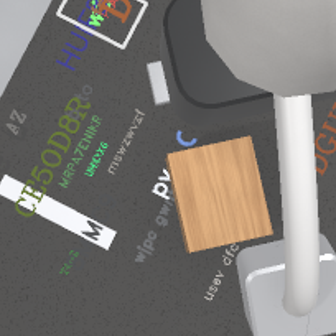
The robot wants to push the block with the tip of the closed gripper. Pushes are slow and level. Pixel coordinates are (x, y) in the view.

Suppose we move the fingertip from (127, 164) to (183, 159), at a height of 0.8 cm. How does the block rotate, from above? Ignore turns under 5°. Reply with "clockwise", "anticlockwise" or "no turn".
clockwise
